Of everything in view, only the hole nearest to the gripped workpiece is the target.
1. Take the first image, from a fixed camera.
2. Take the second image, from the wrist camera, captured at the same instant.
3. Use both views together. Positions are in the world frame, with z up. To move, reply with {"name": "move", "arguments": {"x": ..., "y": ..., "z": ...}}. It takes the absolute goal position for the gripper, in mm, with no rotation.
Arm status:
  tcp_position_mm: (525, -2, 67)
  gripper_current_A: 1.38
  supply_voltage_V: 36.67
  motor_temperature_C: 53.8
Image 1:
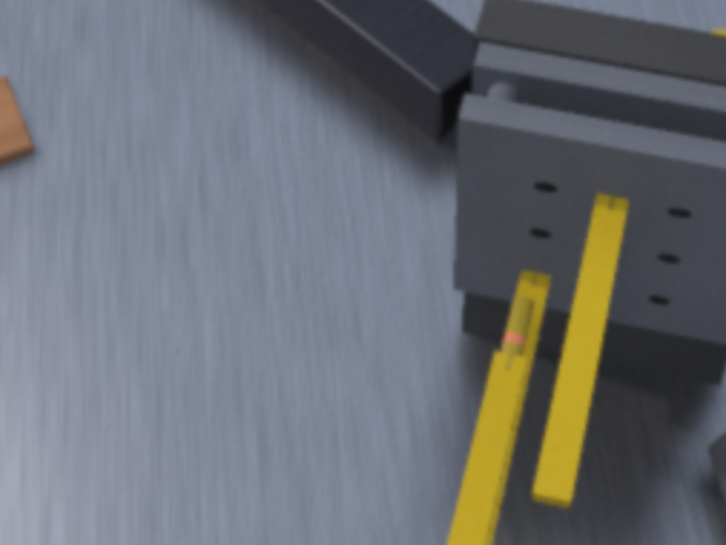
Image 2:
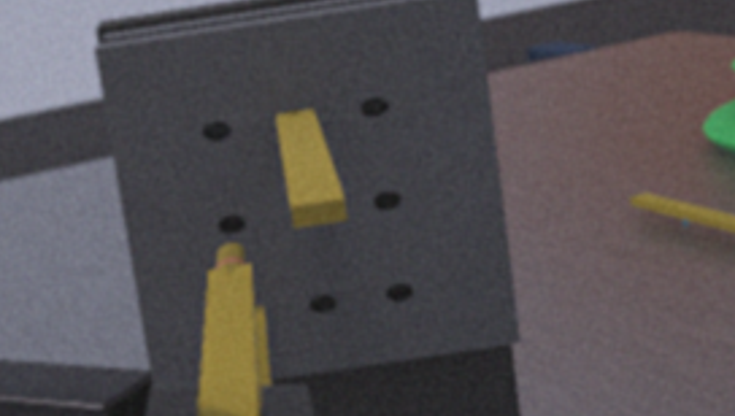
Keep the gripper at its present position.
{"name": "move", "arguments": {"x": 525, "y": -2, "z": 67}}
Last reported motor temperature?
53.8 C
